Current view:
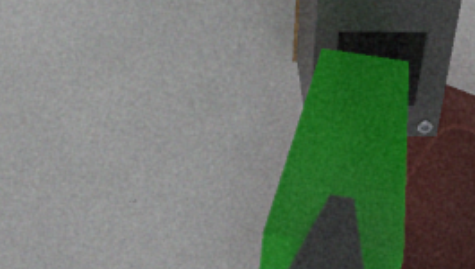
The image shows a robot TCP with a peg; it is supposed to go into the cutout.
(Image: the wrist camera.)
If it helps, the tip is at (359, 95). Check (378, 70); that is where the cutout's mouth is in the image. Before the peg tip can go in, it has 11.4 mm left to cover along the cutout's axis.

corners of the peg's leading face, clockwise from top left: (321, 48), (409, 61), (395, 139), (312, 126)
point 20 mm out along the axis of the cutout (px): (388, 103)
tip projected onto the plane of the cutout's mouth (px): (355, 76)
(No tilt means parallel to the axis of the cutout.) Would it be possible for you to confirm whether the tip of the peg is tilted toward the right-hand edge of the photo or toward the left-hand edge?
It is tilted toward the right-hand edge.
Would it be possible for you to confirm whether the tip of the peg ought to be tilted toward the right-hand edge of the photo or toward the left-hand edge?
It ought to be tilted toward the left-hand edge.
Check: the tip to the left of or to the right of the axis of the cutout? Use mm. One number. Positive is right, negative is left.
-8.5
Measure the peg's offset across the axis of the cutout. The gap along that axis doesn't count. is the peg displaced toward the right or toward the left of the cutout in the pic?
toward the left
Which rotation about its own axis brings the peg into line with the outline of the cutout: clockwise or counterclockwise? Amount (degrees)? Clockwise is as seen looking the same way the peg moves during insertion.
counterclockwise, 3°
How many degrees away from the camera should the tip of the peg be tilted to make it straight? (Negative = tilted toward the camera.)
-14°
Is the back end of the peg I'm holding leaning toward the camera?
Yes.
